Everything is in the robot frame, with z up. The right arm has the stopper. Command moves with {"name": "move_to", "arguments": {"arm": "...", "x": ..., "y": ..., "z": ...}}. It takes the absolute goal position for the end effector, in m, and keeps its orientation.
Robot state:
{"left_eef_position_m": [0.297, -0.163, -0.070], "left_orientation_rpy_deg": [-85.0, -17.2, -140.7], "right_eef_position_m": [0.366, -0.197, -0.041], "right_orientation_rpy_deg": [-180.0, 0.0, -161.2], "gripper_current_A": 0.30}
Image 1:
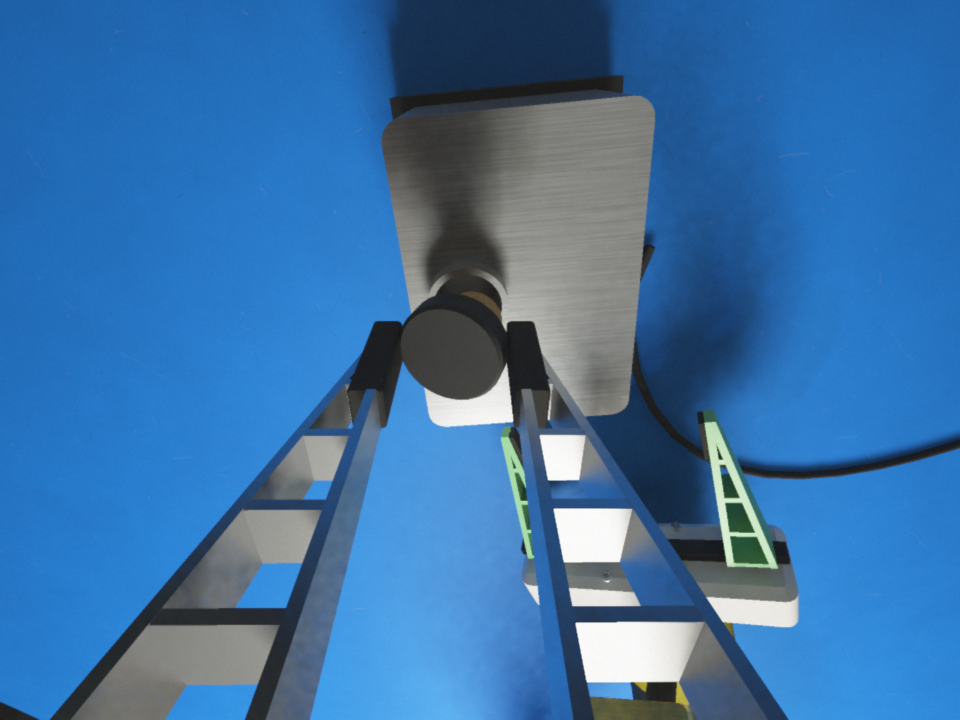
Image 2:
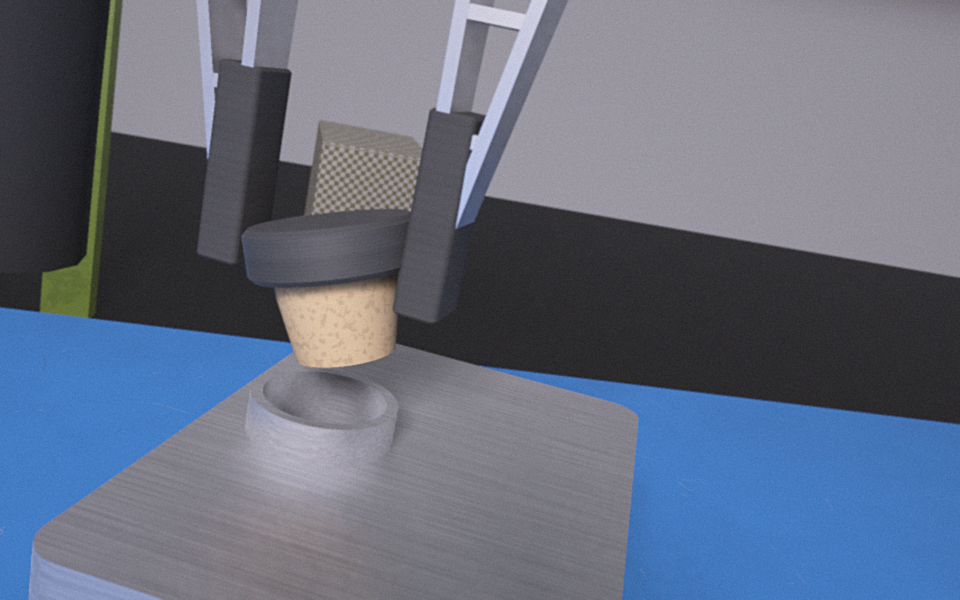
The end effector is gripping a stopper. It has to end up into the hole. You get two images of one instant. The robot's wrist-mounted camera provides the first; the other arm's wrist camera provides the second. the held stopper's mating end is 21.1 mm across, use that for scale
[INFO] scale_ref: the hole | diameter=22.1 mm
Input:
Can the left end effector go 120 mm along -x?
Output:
{"name": "move_to", "arguments": {"arm": "left", "x": 0.177, "y": -0.163, "z": -0.070}}
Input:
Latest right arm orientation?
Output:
[-180.0, 0.0, -161.2]
